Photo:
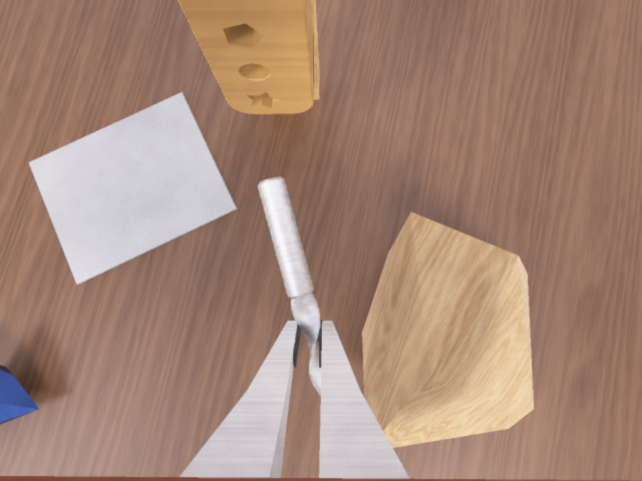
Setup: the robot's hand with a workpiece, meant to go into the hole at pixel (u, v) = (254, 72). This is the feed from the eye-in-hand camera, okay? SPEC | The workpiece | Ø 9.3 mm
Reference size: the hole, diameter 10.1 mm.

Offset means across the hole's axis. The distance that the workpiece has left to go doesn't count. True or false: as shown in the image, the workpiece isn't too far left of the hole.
True
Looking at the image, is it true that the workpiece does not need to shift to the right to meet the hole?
Yes
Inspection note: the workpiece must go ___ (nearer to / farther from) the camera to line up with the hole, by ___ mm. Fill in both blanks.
Nearer to, 5.3 mm
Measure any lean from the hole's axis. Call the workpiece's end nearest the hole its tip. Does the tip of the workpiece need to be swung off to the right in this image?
Yes.
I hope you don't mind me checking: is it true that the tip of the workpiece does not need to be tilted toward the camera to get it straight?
Yes
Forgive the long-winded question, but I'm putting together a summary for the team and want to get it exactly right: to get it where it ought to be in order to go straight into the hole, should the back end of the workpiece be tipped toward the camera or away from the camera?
Toward
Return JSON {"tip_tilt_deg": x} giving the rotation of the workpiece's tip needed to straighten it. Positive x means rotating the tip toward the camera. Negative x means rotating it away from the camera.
{"tip_tilt_deg": -10}
